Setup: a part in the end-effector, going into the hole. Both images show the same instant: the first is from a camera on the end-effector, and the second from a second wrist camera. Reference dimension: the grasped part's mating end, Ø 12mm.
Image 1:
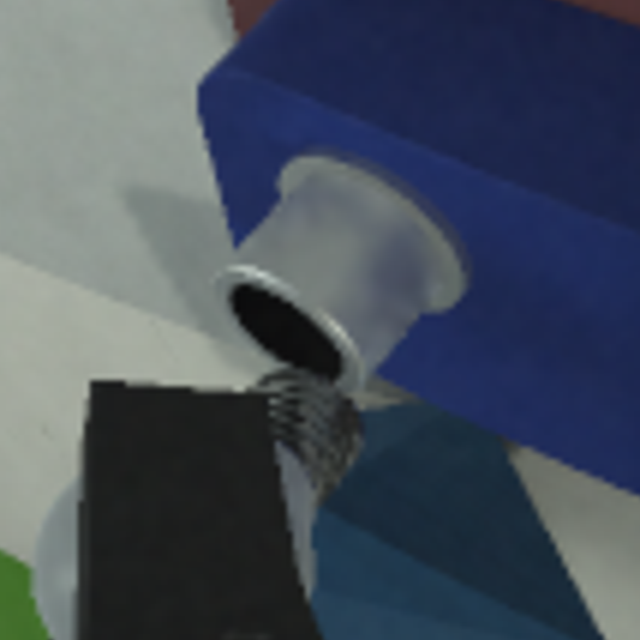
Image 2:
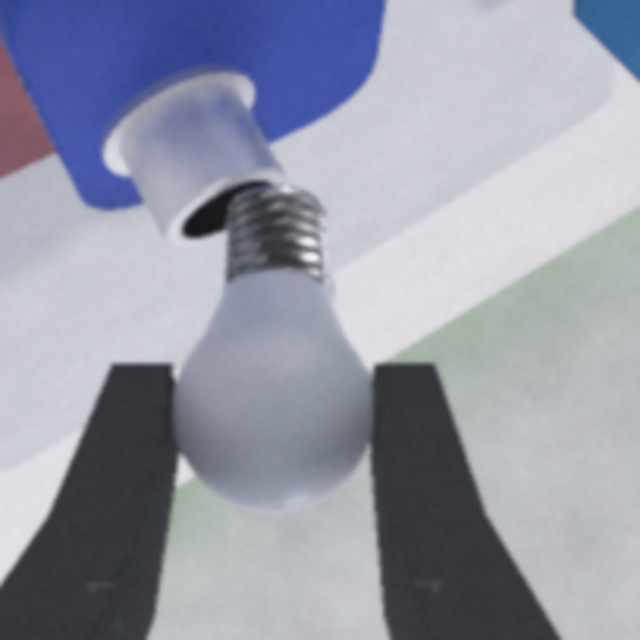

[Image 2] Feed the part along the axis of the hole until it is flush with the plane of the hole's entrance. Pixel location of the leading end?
(257, 177)

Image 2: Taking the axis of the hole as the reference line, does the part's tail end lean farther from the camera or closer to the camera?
closer

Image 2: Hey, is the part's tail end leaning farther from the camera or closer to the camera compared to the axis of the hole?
closer

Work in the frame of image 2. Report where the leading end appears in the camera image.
(276, 211)

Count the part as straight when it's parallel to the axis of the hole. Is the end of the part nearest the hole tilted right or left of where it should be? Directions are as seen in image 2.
right

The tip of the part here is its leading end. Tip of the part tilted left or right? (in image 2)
Right

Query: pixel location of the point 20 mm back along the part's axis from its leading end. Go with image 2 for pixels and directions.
(274, 362)

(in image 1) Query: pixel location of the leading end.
(305, 421)

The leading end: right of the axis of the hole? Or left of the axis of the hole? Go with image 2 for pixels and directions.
right

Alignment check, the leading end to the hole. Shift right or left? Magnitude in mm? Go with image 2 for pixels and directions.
5.2 mm left

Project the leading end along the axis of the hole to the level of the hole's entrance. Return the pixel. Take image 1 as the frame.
(338, 382)

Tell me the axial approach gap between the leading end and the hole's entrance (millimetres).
4.9

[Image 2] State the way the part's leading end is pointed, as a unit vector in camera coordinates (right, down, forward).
[-0.01, -0.85, 0.53]

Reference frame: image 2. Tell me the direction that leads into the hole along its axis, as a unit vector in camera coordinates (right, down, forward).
[-0.48, -0.83, 0.28]

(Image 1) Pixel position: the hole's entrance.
(285, 333)

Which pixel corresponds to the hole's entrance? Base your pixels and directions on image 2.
(227, 210)

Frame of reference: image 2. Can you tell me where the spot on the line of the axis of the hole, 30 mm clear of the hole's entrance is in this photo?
(344, 421)

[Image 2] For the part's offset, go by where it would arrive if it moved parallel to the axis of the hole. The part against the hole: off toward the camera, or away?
toward the camera

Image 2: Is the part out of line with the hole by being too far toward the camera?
Yes

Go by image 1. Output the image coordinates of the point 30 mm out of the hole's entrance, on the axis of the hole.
(64, 570)
